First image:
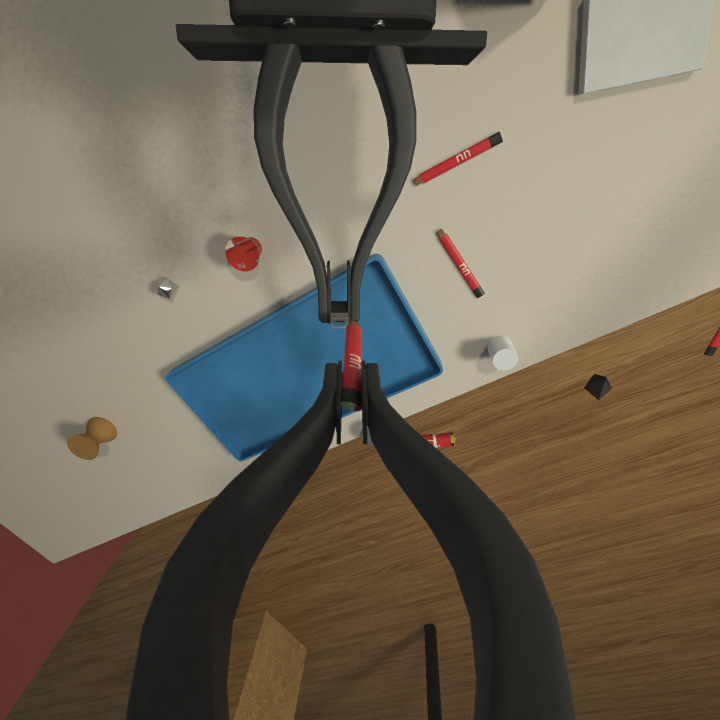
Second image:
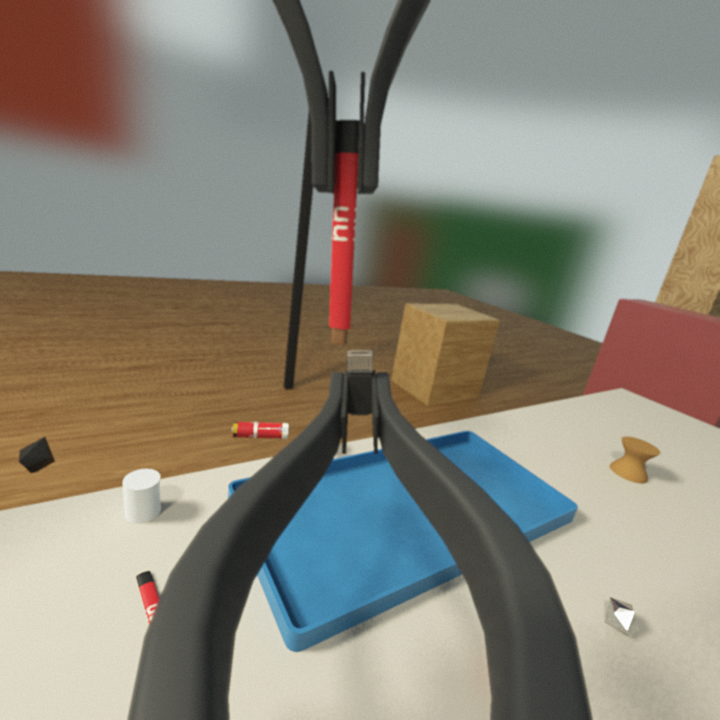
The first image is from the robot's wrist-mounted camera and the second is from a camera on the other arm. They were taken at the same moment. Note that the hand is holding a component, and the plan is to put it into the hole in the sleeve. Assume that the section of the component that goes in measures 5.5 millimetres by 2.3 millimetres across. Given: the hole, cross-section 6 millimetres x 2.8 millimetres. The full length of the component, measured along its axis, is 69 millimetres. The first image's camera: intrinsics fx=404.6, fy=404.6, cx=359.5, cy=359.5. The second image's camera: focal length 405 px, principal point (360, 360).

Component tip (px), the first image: (354, 323)
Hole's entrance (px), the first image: (339, 323)
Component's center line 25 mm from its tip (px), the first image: (353, 347)
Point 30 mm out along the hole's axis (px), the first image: (339, 353)
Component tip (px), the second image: (339, 343)
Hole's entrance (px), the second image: (359, 352)
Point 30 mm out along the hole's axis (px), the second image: (359, 266)
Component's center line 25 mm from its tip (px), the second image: (342, 270)
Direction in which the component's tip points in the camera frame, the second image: [-0.05, 0.94, 0.33]
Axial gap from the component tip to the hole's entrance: 4 mm
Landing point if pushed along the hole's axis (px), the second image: (339, 354)
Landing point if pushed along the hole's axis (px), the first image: (354, 319)

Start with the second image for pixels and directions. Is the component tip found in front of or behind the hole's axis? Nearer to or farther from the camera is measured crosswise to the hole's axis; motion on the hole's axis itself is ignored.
In front

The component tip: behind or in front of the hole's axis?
In front

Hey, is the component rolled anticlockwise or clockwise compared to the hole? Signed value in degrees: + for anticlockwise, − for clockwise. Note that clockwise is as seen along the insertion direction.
-20

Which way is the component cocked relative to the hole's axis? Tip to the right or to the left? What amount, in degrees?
Left, 3 degrees

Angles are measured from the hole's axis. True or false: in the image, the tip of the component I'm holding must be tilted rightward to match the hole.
True

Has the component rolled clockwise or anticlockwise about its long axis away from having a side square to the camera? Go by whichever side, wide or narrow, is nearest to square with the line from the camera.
Clockwise

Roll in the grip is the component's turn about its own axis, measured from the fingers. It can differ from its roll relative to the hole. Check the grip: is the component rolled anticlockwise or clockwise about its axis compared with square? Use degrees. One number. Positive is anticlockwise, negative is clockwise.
-20

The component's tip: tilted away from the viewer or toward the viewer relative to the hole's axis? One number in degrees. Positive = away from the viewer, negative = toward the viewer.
1
